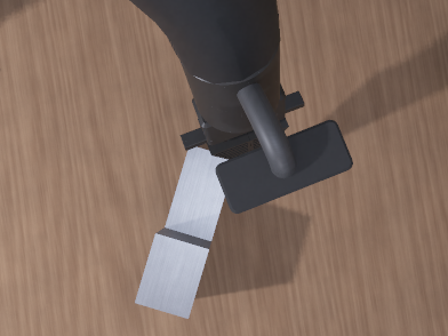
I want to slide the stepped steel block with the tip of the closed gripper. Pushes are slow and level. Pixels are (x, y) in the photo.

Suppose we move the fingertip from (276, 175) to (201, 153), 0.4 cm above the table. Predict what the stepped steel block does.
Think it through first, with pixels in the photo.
In the photo, it goes mostly left.
The center of mass is at (181, 254). Projected to the push's height, it's at (183, 250).
The push's line passes above the center of mass.
Pushing left, above the center of mass, turns it counterclockwise.
Answer: It slides, and turns counterclockwise by about 20° (seen from above).
